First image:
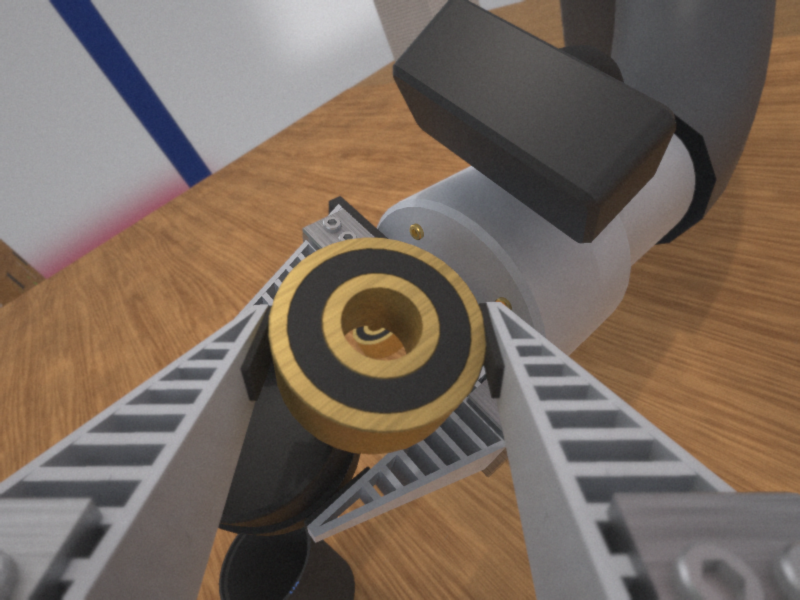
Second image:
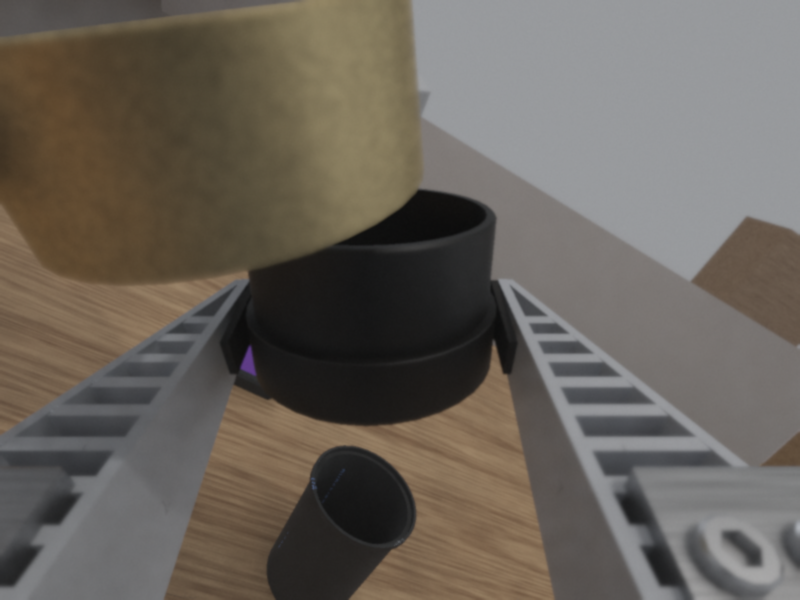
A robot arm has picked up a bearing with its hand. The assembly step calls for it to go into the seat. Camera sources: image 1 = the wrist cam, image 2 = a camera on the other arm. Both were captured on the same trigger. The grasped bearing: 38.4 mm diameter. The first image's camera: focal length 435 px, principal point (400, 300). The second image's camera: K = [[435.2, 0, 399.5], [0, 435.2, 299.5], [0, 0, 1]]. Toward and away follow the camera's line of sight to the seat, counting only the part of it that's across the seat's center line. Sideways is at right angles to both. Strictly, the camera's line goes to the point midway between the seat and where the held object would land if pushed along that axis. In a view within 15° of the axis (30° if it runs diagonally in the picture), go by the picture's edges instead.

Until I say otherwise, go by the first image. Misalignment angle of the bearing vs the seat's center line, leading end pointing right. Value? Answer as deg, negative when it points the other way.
-10
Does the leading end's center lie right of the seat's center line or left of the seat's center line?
right
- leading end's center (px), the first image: (371, 357)
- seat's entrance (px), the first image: (245, 412)
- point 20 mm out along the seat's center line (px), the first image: (208, 381)
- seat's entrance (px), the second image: (370, 209)
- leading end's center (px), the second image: (244, 187)
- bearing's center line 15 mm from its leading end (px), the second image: (192, 21)
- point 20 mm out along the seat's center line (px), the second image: (366, 77)
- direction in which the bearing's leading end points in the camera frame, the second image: [0.10, 0.82, 0.57]
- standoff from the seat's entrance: 8.8 mm
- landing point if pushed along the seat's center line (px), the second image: (256, 264)
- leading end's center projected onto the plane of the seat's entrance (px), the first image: (374, 372)
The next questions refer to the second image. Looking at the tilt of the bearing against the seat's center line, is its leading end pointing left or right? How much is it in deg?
right, 7°
